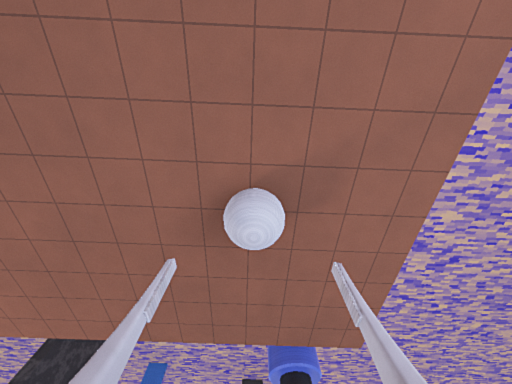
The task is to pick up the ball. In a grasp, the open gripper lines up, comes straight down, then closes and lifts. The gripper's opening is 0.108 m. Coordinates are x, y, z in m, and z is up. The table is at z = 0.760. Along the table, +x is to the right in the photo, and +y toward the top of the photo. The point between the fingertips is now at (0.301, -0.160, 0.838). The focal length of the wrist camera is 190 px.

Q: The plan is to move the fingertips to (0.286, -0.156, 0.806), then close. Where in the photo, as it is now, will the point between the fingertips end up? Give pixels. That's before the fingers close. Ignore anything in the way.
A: (237, 231)

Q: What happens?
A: It slips out of the fingers as they lift.

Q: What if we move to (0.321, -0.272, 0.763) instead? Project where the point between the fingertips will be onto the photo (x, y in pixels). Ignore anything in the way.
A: (271, 283)

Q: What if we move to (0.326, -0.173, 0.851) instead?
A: (292, 295)
